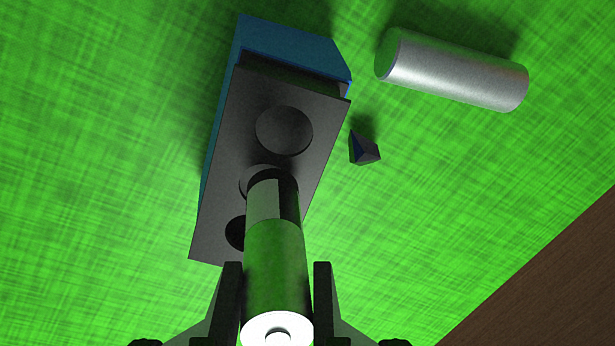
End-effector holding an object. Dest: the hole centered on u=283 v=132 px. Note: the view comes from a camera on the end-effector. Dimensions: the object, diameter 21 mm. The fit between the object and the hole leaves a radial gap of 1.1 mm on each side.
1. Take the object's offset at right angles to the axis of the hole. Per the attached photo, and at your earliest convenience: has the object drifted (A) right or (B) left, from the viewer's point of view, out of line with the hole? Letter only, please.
B

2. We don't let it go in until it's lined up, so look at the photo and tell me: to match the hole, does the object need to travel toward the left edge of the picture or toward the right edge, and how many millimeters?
Toward the right edge, 0.6 mm

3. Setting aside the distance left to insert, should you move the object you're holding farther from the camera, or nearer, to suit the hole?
Nearer

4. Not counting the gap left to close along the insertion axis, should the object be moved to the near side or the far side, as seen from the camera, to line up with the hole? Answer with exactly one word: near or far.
near

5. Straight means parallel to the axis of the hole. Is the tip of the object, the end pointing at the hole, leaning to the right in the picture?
No
